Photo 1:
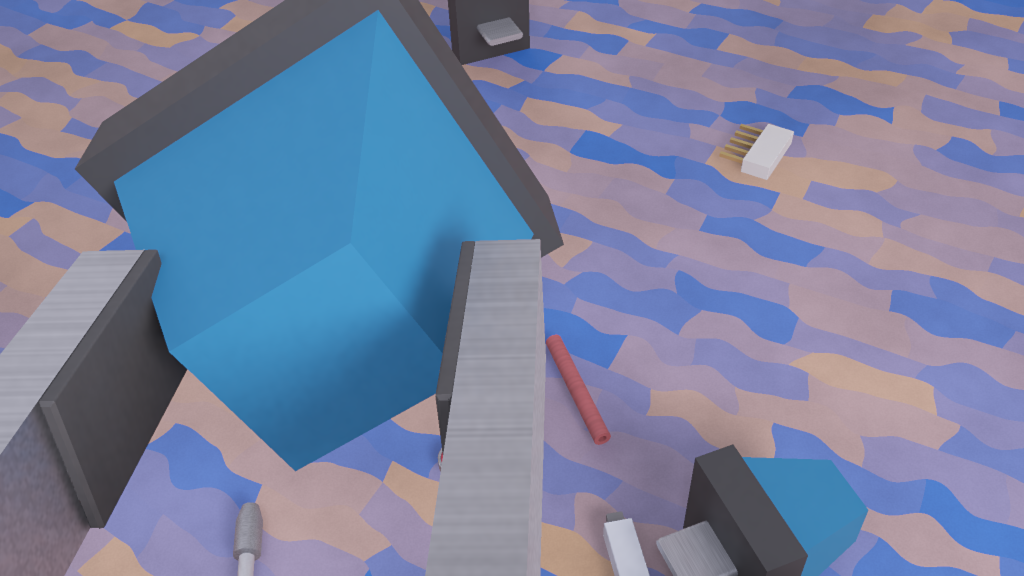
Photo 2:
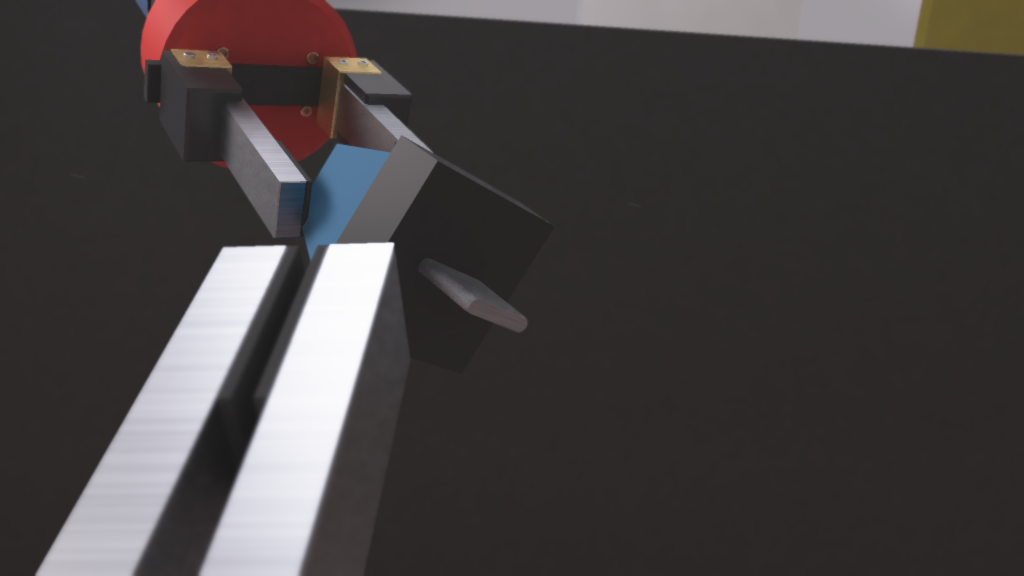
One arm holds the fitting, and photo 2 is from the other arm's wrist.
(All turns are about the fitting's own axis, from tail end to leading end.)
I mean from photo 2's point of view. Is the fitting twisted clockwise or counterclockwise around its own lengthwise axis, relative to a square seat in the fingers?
clockwise

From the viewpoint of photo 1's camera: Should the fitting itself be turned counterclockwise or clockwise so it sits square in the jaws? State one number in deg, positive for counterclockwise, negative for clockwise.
-28

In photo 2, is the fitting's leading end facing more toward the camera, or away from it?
toward
